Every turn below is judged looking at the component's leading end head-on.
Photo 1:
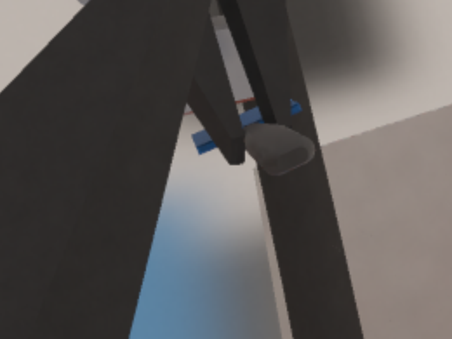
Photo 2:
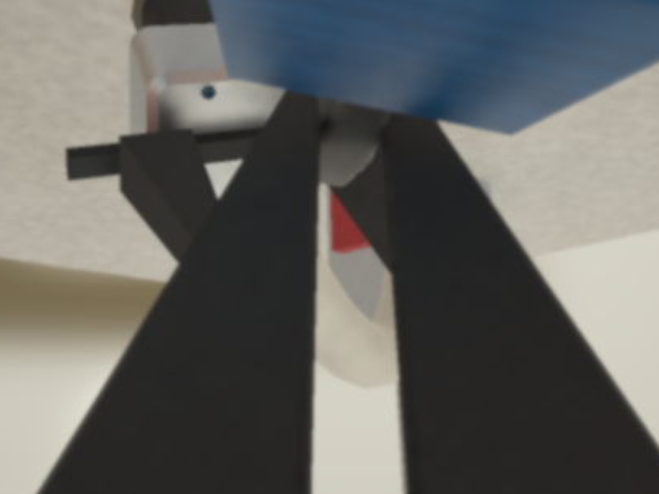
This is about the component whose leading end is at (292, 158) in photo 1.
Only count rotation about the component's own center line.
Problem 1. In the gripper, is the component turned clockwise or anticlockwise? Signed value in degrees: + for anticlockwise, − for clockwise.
12

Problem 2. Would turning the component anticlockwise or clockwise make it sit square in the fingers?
Clockwise

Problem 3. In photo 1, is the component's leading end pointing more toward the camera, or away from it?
Toward
